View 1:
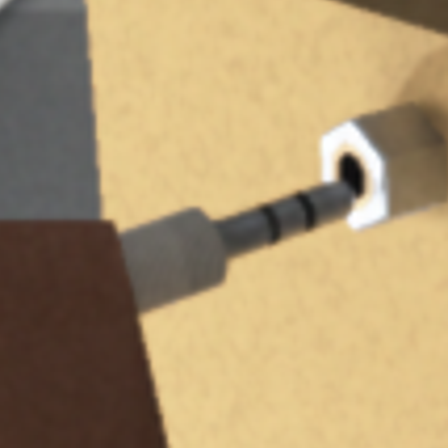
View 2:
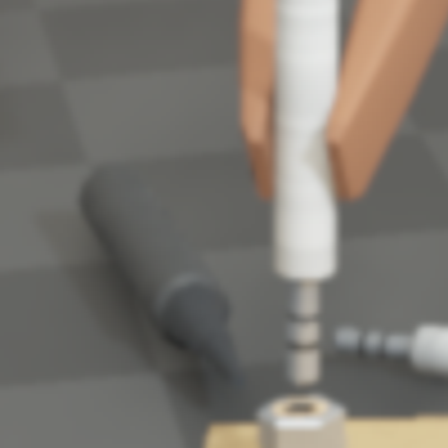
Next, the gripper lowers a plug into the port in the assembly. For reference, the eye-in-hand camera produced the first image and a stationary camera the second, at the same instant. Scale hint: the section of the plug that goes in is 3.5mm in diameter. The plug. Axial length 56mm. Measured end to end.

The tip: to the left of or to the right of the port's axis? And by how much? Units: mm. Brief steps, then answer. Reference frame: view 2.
Tip at [303, 380], port at [300, 409]
Gap along the axis ≈ 2.7 mm
Pushed straight in, it lands at [304, 401]
Its miss has a component of 5.3 px right
Scale that way ≈ 8.47 px/mm
Offset = 5.3 / 8.47 = 0.6 mm
Answer: right, 0.6 mm

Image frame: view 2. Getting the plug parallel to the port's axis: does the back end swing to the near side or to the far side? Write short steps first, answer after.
Tip at [303, 380]
30 mm back along its center line: [305, 138]
If it were straight, that would be at [285, 135]
The difference has a component of 3.2 px to the near side
At about 2.3 px/mm, that's 3.2 / 2.3 = 1.4 mm
Its back end leans asin(1.4 / 30) = 3° that way, so its tip points to the far side
Answer: far side

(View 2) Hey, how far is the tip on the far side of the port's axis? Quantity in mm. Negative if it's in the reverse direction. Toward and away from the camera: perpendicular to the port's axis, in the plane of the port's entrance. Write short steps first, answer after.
View 2: tip at [303, 380], port at [300, 409]
View 1: tip at [346, 196], port at [352, 175]
Let g be the gap along the axis, d the offset away from view 2's camera, and s the offset to the right in view 2
s ≈ 0.6 mm
In view 2 it looks 3.4 mm out along the axis: 0.95 g + 0.33 d = 3.4
In view 1 it looks 0.9 mm out along the axis: 0.83 g - 0.52 d + 0.19 s = 0.9
Solving: g = 2.6 mm, d = 2.7 mm
Answer: 2.7

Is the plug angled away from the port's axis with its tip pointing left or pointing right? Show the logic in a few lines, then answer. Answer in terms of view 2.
Tip at [303, 380]
30 mm back along its center line: [305, 138]
If it were straight, that would be at [285, 135]
The difference has a component of 18.8 px right
At about 8.54 px/mm, that's 18.8 / 8.54 = 2.2 mm
Its back end leans asin(2.2 / 30) = 4° that way, so its tip points left
Answer: left
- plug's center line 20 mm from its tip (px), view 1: [141, 269]
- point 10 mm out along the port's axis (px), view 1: [255, 203]
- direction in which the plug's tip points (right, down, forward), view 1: [0.89, -0.28, 0.36]
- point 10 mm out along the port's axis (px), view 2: [294, 328]
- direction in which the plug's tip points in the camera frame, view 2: [0.02, 0.98, 0.21]
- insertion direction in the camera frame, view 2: [0.08, 0.98, 0.15]
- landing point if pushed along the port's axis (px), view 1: [372, 189]
